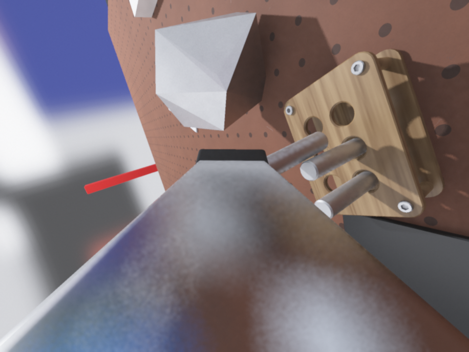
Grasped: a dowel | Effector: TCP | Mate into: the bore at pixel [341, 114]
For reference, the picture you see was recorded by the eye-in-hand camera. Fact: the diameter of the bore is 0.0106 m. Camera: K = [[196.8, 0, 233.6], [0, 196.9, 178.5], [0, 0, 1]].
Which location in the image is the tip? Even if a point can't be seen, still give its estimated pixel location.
[320, 140]
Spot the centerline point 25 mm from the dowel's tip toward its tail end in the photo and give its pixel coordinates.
[278, 162]
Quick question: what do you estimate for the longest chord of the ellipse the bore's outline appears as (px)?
24 px
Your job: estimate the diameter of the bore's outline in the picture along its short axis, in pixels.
23 px
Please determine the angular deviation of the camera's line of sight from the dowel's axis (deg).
40°
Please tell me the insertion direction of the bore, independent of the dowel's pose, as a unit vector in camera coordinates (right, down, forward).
[0.82, -0.34, 0.46]
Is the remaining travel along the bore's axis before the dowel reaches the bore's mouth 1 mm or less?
no
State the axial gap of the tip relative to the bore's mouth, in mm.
16.8 mm
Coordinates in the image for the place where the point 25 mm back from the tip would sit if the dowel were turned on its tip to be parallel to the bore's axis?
[278, 157]
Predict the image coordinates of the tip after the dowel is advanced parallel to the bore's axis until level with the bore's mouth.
[342, 131]
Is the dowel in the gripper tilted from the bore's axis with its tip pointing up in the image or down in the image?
up
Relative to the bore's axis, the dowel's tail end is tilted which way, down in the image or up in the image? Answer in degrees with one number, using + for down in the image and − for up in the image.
+4
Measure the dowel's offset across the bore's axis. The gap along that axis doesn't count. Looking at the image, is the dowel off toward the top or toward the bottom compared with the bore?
It's off toward the bottom of the image.
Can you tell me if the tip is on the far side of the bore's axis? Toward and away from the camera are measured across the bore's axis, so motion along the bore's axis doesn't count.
yes
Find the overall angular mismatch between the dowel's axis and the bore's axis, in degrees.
4°
